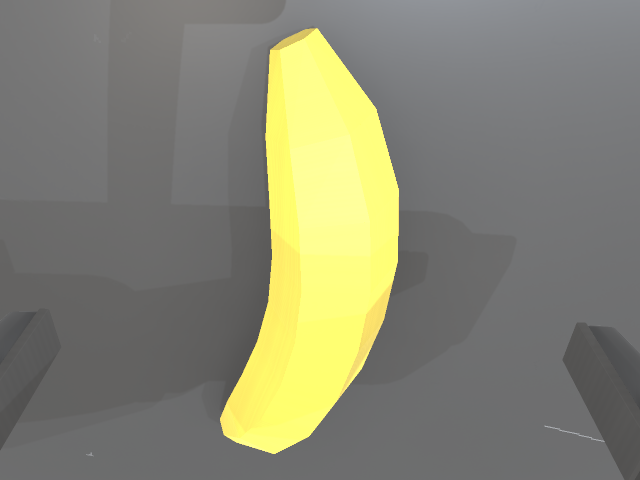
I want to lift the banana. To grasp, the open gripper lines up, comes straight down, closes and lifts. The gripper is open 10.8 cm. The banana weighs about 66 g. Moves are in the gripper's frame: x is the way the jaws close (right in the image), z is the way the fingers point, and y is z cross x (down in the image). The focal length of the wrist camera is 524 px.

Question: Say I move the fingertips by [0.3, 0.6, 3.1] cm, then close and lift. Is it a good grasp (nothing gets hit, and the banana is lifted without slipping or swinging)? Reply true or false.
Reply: true

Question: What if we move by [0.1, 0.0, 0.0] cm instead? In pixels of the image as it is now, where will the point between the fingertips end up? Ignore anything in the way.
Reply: [318, 334]

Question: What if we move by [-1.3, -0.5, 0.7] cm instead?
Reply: [254, 293]

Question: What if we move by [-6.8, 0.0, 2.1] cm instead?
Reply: [36, 266]
